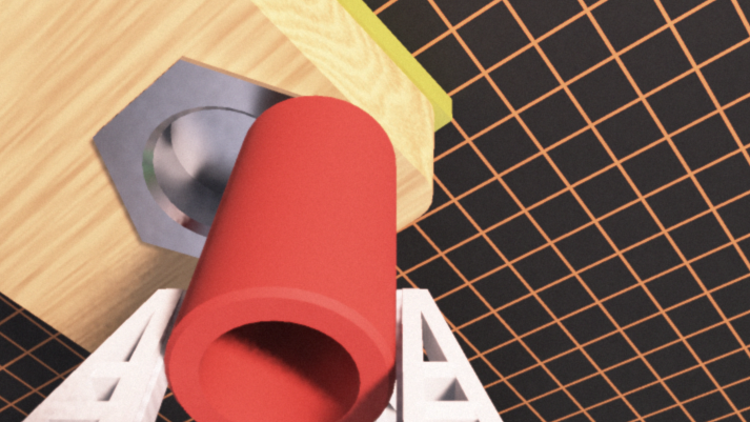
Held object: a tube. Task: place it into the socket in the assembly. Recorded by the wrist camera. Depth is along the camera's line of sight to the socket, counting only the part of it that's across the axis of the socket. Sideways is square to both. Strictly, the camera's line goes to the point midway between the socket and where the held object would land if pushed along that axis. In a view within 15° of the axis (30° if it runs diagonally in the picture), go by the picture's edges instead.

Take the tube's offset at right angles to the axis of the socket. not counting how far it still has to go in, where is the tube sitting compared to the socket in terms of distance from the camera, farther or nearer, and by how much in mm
nearer, 19.2 mm
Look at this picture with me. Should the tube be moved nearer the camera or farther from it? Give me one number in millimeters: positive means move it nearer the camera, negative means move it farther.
-19.2 mm
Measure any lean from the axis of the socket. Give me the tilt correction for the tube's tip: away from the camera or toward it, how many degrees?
Toward the camera, 4.1°
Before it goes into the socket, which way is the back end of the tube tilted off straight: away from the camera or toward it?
The back end is tilted 4.1° toward the camera.
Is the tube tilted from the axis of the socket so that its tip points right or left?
left
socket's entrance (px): [225, 178]
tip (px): [318, 165]
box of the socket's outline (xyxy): [150, 113, 299, 236]
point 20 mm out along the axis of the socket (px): [202, 230]
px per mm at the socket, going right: 4.2
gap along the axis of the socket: 9.3 mm
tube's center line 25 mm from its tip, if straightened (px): [300, 237]
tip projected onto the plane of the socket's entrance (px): [324, 143]
